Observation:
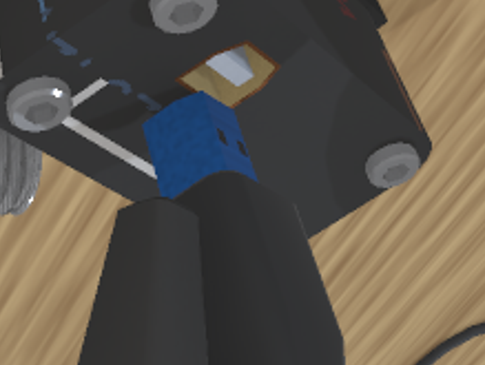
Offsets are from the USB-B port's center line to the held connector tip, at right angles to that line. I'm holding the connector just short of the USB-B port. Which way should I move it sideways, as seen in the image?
Right.
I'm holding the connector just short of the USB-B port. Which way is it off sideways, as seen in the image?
Left.
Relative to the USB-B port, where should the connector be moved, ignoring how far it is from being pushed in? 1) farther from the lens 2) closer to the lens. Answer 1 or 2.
2
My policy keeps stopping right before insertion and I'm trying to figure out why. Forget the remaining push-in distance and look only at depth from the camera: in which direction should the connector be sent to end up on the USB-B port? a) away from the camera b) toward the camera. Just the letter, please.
b
